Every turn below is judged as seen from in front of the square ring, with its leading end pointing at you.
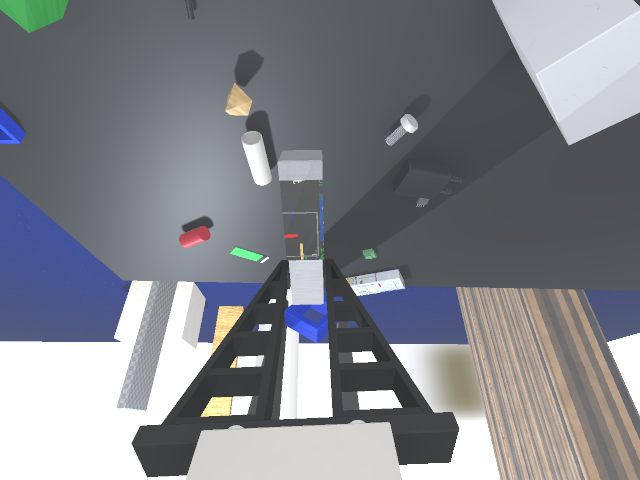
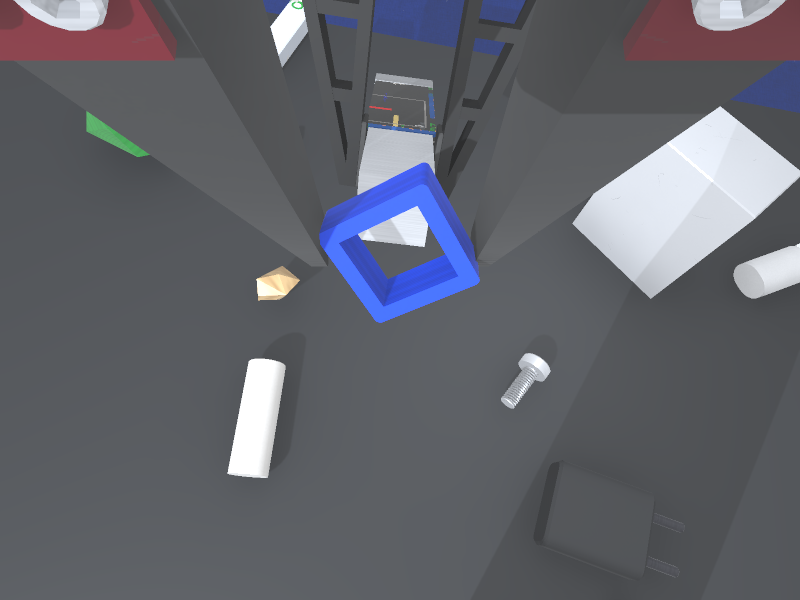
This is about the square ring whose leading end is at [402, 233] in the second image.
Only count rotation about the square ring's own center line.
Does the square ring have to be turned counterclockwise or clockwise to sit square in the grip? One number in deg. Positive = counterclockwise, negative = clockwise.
29
